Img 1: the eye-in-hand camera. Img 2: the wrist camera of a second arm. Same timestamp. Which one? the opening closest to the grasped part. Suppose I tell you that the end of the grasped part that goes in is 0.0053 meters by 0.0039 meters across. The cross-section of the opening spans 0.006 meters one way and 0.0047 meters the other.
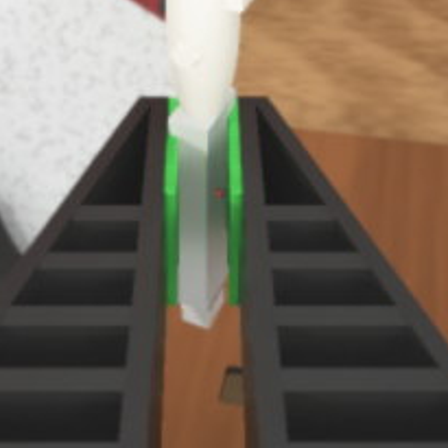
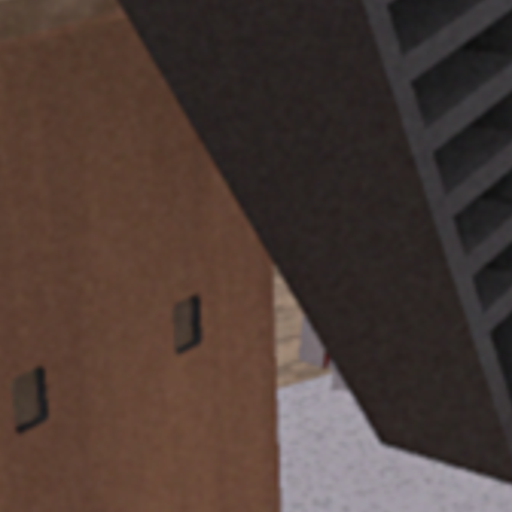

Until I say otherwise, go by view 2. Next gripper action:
Turn the grasped part 11.5° counterclockwise, as seen from its tail end. Move the grasped part 2 mm down in the image and 4 mm towards the camera. Then guide it straight in.
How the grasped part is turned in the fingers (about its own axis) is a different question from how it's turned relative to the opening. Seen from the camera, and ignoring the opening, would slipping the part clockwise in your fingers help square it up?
No
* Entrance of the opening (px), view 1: (239, 386)
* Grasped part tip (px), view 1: (203, 310)
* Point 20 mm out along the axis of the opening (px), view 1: (236, 275)
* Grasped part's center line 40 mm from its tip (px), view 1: (203, 52)
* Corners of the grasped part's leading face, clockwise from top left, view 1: (197, 290), (224, 300), (208, 330), (180, 320)
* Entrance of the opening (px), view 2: (187, 324)
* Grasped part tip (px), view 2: (311, 335)
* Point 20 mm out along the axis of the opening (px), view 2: (339, 363)
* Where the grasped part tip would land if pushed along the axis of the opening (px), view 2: (214, 310)
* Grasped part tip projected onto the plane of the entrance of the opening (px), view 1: (206, 381)
